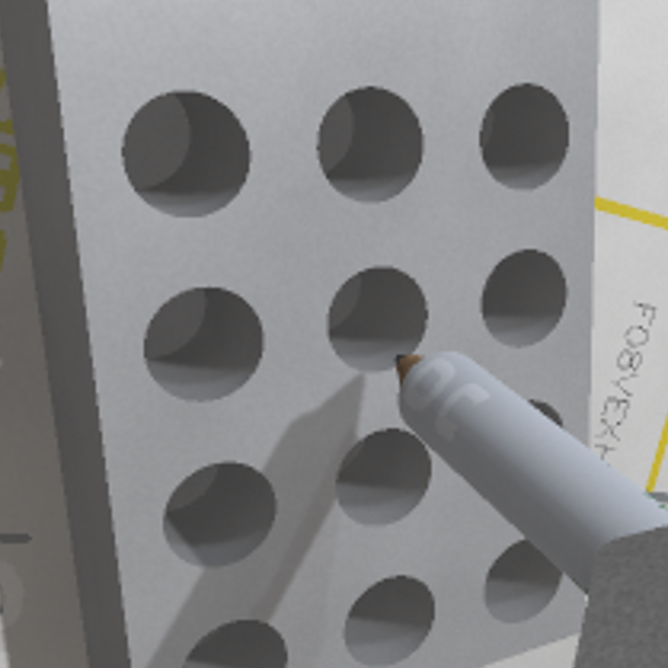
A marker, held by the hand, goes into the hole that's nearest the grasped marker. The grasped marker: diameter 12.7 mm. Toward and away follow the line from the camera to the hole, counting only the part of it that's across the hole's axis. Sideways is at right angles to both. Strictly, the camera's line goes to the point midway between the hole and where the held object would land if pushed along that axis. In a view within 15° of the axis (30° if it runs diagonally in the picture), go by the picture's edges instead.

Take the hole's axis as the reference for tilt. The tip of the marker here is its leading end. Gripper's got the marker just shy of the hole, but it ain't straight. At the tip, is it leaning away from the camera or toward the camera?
Away

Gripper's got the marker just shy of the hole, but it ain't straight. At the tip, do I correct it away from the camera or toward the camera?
Toward

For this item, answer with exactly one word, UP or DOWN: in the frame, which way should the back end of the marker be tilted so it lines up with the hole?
UP

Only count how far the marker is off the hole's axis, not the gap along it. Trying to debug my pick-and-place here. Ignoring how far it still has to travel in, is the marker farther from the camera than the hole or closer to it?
Farther

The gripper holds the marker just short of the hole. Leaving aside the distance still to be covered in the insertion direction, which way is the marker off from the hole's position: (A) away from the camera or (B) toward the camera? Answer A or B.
A

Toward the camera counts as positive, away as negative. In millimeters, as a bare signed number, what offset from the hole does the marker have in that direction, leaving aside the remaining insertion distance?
-1.8

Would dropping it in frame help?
No

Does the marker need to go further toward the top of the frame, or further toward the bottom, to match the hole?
Further toward the top

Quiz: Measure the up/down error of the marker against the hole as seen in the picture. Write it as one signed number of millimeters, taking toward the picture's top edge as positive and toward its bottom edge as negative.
-3.6 mm
